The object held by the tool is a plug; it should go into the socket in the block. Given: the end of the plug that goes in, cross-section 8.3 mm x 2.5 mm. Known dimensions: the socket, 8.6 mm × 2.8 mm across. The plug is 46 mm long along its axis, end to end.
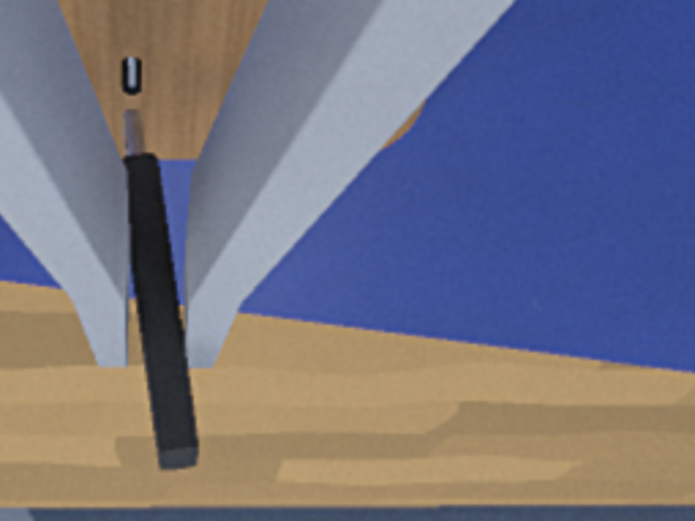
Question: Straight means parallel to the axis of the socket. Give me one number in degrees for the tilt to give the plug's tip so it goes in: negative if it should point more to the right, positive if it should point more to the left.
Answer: -7°
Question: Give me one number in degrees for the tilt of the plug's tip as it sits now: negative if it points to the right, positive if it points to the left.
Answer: +7°
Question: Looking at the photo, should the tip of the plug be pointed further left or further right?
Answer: It should be pointed further right.
